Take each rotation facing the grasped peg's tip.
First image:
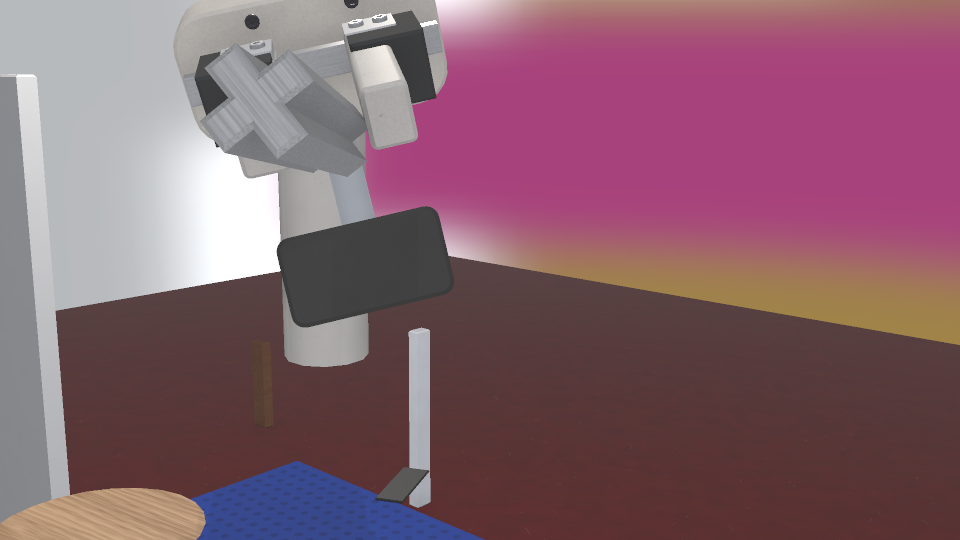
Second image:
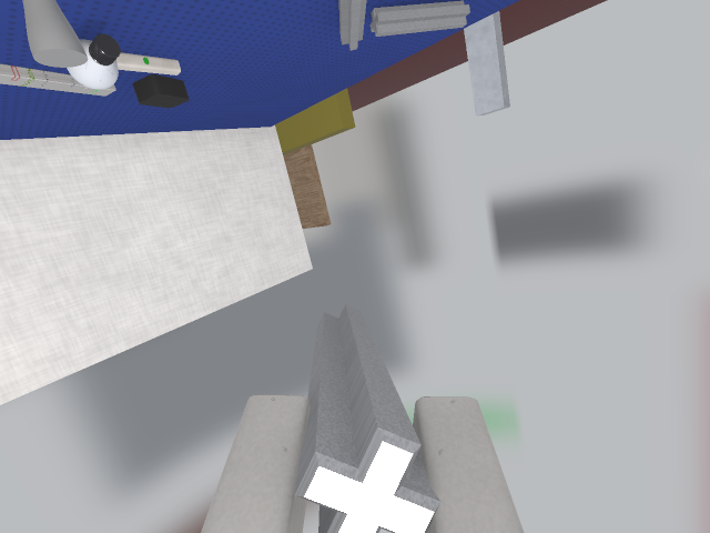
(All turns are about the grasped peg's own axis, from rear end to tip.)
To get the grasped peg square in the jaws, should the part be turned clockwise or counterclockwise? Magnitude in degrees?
25° clockwise
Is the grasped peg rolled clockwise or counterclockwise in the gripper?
Counterclockwise
